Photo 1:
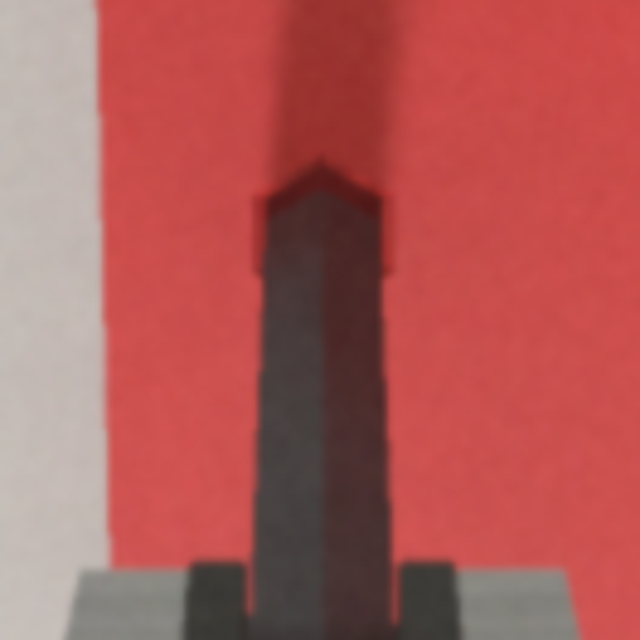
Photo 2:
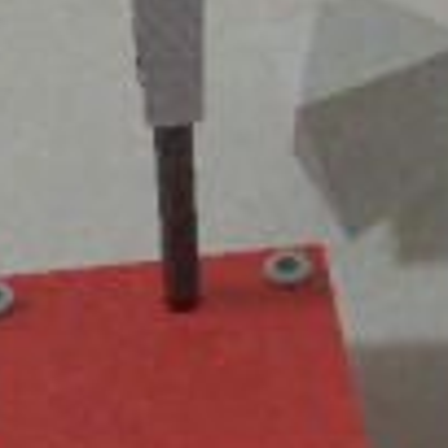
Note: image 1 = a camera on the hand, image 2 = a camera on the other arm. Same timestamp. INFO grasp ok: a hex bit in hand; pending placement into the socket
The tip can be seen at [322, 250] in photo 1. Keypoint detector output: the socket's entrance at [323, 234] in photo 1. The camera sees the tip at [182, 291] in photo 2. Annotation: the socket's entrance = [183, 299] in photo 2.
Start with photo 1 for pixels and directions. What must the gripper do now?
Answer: It's lined up and straight, so push it straight in.
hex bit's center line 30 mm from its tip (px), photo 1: [322, 601]
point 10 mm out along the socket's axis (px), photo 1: [322, 333]
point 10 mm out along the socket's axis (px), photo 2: [180, 245]
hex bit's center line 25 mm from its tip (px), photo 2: [174, 150]
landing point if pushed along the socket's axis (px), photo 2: [182, 299]
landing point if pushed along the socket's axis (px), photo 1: [322, 236]
